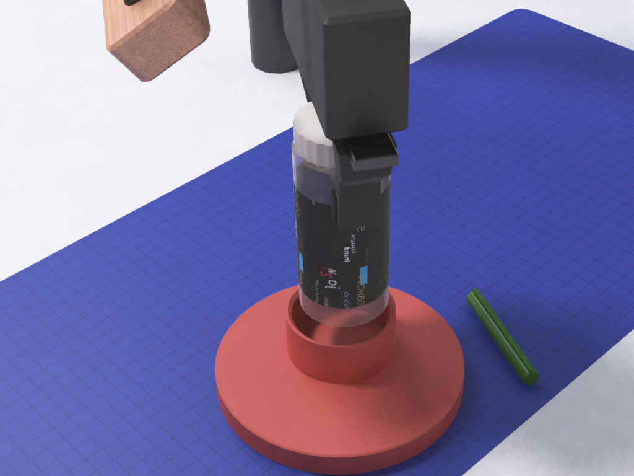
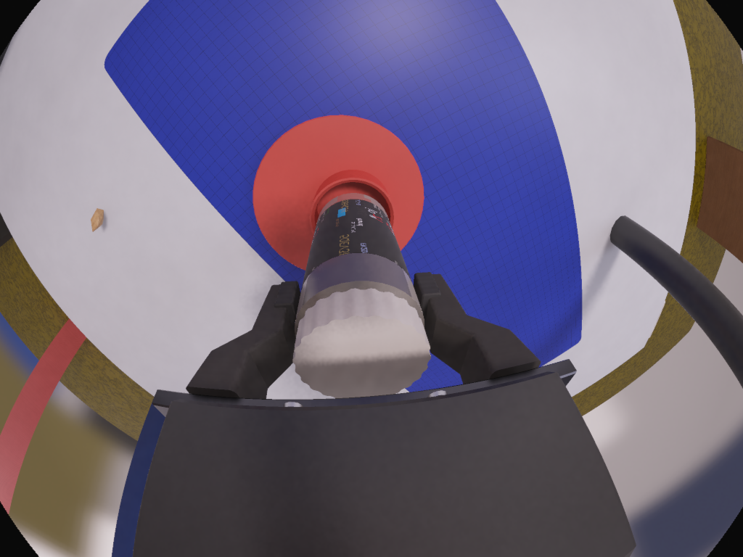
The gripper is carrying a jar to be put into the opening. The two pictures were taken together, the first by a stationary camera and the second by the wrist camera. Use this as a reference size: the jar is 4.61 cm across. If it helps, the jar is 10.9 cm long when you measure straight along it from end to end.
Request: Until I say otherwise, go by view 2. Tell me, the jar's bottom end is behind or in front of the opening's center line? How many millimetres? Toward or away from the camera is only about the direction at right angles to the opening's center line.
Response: 1.9 mm behind

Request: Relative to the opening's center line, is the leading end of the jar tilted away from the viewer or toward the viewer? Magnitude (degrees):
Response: 0 degrees
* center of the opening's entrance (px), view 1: (340, 308)
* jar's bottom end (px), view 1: (344, 299)
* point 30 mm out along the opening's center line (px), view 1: (339, 264)
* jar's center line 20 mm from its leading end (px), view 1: (343, 270)
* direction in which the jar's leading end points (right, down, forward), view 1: [0.03, 0.78, 0.62]
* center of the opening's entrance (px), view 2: (352, 220)
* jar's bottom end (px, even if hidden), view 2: (352, 226)
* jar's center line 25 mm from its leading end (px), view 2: (354, 243)
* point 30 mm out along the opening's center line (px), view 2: (353, 240)
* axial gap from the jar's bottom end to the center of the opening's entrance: 5.9 mm
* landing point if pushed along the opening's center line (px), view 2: (352, 222)
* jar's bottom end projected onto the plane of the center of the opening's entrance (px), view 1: (344, 308)
